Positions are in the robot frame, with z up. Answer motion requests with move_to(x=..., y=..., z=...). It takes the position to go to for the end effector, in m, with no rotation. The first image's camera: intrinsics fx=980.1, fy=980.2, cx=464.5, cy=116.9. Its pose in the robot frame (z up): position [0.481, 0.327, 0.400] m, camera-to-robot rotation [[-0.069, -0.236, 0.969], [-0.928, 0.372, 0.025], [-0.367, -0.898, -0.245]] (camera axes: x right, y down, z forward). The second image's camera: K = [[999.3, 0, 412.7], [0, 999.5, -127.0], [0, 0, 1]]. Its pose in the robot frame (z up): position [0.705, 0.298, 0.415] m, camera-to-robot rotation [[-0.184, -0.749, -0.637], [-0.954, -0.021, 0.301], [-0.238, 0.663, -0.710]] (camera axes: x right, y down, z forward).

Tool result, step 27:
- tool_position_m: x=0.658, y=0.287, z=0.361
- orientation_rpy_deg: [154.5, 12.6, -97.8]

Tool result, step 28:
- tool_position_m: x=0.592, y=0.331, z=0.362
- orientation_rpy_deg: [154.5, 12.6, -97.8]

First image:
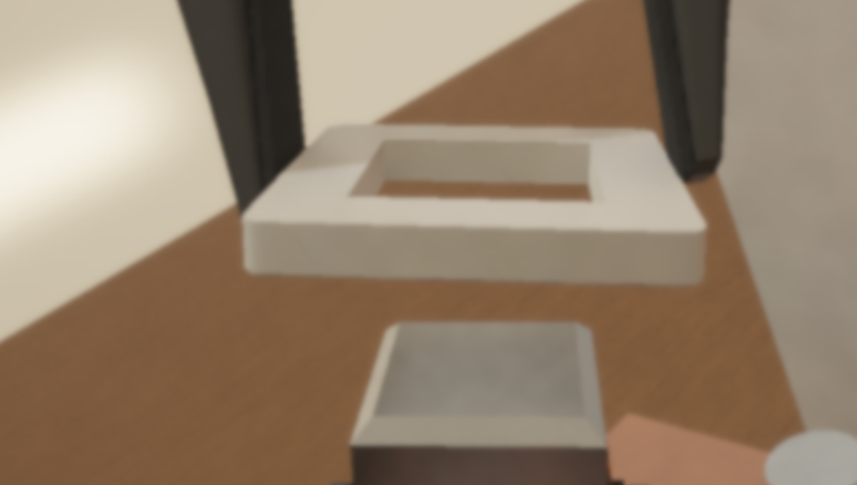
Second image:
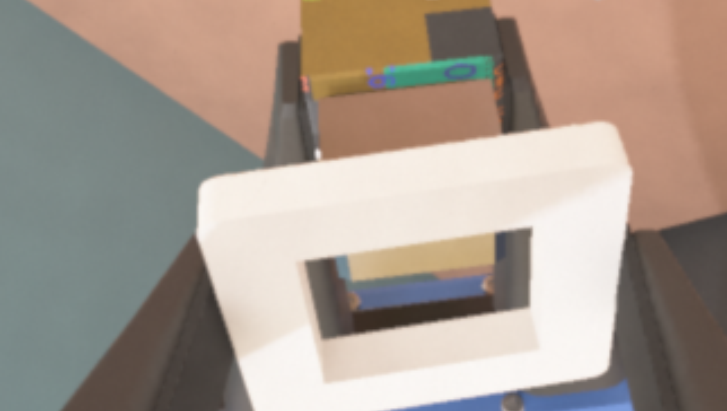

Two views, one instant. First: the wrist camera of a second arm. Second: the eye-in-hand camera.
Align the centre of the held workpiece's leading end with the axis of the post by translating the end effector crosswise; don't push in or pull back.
move_to(x=0.578, y=0.332, z=0.362)
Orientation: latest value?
[154.5, 12.6, -97.8]
